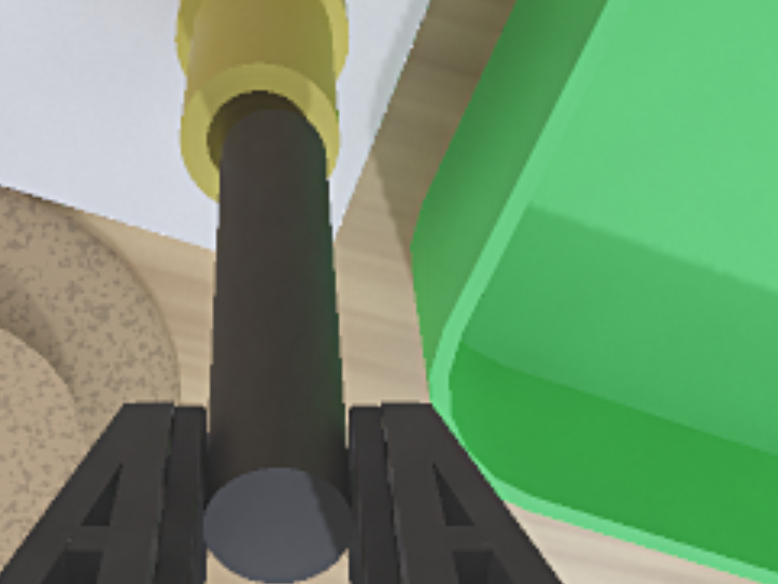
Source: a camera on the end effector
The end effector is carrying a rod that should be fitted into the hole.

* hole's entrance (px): (259, 141)
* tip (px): (273, 159)
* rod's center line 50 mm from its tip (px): (277, 462)
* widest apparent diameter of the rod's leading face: 106 px
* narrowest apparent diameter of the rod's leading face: 97 px
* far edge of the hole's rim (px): (259, 190)
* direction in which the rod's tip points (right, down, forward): [-0.01, -0.62, 0.78]
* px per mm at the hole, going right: 9.8
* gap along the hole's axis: 5 mm
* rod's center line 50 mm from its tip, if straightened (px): (272, 442)
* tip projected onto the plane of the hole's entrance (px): (273, 140)
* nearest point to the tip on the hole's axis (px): (259, 160)
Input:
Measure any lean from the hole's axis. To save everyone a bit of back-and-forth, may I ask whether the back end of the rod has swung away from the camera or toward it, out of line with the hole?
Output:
Away
